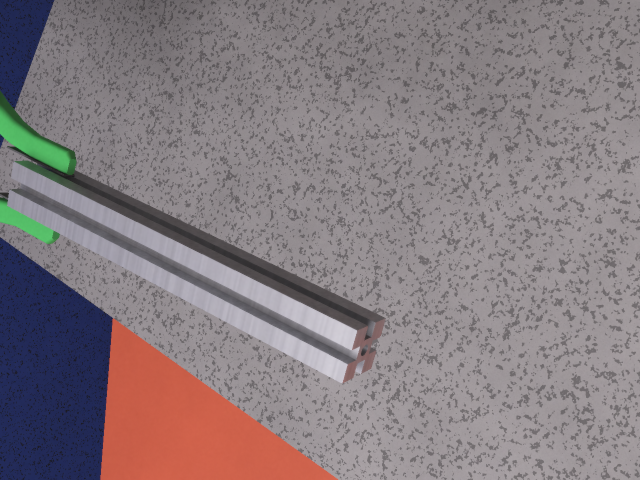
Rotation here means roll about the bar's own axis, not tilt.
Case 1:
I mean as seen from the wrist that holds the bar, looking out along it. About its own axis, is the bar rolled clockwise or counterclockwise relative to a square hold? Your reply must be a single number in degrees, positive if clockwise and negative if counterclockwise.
5
